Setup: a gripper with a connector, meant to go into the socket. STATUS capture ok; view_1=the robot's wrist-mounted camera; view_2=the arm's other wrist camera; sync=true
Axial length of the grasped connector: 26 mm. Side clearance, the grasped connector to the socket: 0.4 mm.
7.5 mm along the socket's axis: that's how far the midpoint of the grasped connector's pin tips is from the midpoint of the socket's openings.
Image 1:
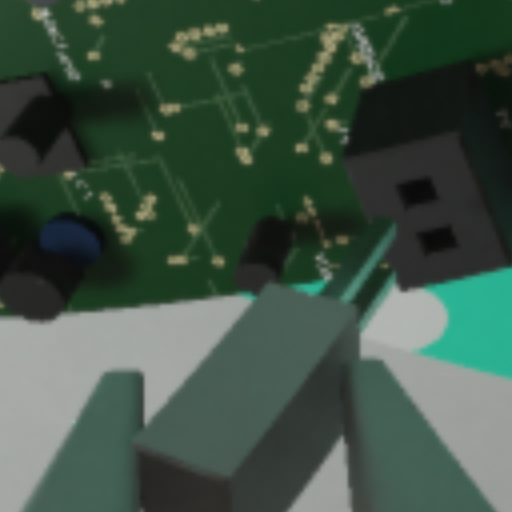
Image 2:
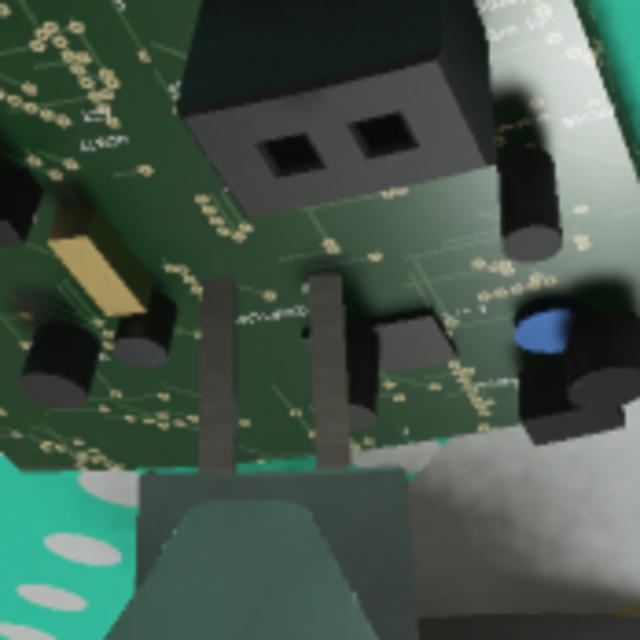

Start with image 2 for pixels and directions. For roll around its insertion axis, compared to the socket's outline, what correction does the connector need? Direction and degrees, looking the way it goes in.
Counterclockwise 19.2°
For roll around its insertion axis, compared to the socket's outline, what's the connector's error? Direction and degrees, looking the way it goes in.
Clockwise 19.2°
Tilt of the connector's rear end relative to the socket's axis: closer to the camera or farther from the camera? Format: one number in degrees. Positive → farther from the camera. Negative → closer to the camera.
15.8
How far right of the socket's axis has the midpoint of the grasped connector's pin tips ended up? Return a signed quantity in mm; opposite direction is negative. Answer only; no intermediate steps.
-2.4
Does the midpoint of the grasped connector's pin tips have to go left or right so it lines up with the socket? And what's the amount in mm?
Right, 2.4 mm
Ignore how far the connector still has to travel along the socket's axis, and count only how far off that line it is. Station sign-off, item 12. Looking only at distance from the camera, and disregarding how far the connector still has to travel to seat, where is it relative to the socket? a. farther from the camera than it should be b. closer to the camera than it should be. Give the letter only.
a
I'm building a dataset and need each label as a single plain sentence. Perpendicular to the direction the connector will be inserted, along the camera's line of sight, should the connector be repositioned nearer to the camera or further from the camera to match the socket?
It should be repositioned nearer to the camera.
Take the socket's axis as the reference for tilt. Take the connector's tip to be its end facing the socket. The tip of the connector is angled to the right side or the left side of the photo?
It is angled to the left side.
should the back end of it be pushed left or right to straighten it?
left
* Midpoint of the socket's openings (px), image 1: (429, 218)
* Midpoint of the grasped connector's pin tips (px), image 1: (386, 249)
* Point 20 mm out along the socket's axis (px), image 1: (394, 393)
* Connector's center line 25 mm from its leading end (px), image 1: (195, 500)
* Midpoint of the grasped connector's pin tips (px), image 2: (272, 282)
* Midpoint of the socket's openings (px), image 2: (336, 146)
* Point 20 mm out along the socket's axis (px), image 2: (303, 481)
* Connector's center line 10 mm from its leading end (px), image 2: (276, 474)
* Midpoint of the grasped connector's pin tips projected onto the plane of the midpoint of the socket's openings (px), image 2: (287, 173)
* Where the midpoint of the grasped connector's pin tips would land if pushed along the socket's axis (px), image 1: (399, 190)
